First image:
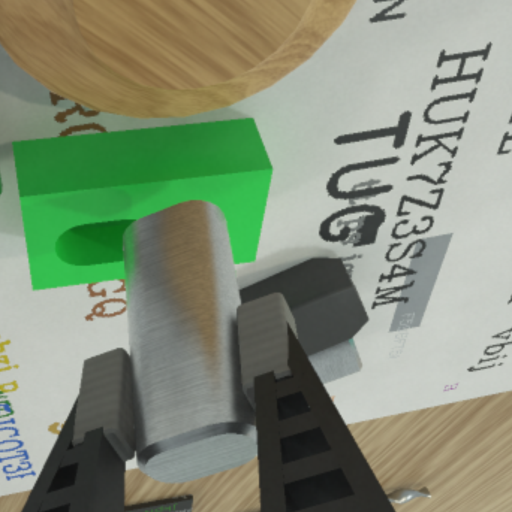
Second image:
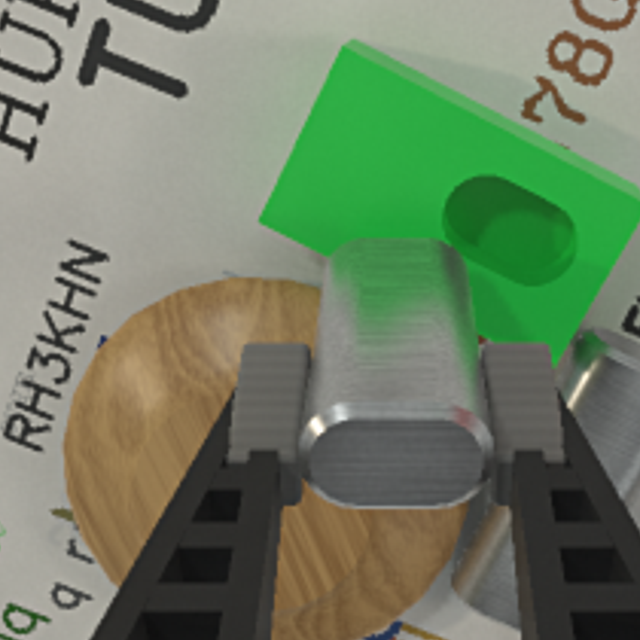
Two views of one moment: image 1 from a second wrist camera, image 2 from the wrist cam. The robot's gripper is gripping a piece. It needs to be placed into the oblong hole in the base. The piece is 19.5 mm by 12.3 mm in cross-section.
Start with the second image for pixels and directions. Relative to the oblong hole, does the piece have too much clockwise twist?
No.

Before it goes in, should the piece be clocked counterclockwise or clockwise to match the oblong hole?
clockwise

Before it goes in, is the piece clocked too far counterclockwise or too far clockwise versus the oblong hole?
counterclockwise

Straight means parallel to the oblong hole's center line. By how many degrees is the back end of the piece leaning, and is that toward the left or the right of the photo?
4°, toward the right.

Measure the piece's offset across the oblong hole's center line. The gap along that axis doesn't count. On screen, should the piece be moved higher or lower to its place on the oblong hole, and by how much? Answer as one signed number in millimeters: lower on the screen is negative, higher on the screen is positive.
+4.8 mm

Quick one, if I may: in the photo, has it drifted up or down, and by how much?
Down, 4.8 mm

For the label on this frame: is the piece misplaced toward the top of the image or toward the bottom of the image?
Bottom

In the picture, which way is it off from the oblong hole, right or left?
left

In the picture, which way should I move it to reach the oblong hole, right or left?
right

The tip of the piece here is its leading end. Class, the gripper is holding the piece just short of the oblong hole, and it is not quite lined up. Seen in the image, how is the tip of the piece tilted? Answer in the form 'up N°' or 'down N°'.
up 7°

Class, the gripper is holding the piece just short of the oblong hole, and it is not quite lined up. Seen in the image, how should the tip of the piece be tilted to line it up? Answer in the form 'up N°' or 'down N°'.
down 7°
